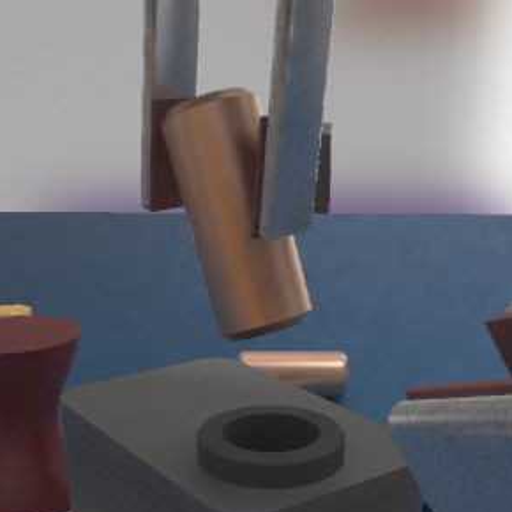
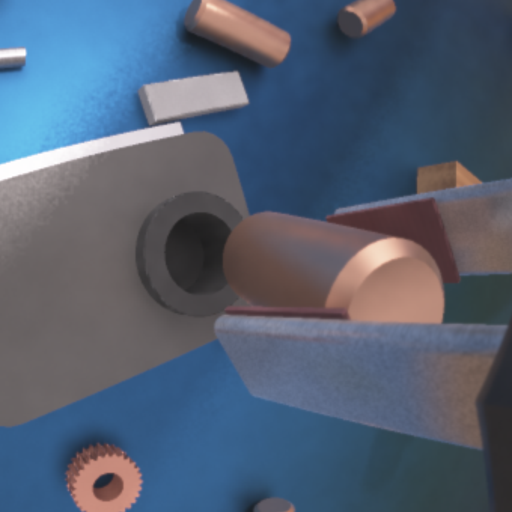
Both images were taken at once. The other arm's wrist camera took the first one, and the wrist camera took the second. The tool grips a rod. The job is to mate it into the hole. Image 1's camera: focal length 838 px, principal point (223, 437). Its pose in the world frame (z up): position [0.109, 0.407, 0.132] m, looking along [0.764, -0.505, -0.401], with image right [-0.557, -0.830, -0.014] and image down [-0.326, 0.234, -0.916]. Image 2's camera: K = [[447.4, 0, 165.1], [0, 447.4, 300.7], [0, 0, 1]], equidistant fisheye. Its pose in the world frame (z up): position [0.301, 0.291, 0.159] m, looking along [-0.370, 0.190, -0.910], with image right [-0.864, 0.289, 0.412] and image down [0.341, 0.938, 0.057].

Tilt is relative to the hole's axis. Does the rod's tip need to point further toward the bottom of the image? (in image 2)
Yes

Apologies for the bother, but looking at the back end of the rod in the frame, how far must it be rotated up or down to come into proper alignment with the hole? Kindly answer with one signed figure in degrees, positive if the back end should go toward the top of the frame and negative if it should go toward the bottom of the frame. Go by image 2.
+10°

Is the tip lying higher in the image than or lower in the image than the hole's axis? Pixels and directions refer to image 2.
Lower

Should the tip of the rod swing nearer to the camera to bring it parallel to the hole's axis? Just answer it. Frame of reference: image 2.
Yes

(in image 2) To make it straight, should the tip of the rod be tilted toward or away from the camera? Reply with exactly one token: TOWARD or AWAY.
TOWARD

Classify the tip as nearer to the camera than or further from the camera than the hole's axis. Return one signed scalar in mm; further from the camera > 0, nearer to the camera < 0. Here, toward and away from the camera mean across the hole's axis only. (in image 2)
1.7

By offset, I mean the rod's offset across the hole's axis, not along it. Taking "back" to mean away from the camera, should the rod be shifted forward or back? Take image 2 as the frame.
forward
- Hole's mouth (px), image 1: (270, 431)
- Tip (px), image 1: (267, 330)
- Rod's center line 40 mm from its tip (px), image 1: (215, 135)
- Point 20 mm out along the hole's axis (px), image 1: (271, 345)
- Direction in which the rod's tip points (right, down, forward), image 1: [0.27, 0.94, 0.20]
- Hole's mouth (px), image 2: (202, 253)
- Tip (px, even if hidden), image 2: (264, 257)
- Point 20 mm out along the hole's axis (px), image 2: (247, 250)
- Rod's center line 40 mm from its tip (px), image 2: (369, 306)
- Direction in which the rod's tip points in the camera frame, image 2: [-0.16, -0.25, 0.95]
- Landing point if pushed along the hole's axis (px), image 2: (209, 259)
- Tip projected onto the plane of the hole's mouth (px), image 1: (266, 435)

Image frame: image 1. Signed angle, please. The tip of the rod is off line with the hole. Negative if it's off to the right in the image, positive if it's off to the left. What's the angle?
-15°

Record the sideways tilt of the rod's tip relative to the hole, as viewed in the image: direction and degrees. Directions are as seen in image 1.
Right, 15°

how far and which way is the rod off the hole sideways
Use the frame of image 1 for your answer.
0.9 mm left

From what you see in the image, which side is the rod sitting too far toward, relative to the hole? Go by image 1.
The left
